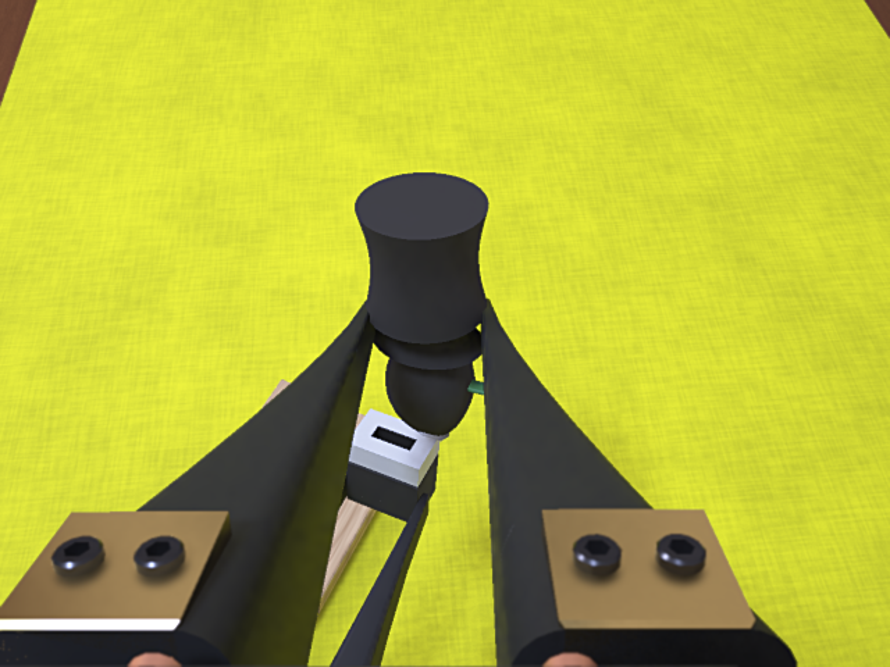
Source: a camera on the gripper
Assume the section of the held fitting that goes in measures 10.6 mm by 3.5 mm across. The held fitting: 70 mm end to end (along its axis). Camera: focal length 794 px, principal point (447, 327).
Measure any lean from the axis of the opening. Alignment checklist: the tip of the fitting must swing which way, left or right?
left
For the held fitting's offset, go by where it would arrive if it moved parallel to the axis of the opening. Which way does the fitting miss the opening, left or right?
right
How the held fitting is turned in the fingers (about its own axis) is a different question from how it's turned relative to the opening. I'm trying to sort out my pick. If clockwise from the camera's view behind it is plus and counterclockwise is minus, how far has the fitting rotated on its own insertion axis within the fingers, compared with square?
21°
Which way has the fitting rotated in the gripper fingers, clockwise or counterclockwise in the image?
Clockwise
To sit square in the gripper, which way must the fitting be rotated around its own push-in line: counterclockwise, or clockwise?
It must be rotated counterclockwise, by 21 degrees.
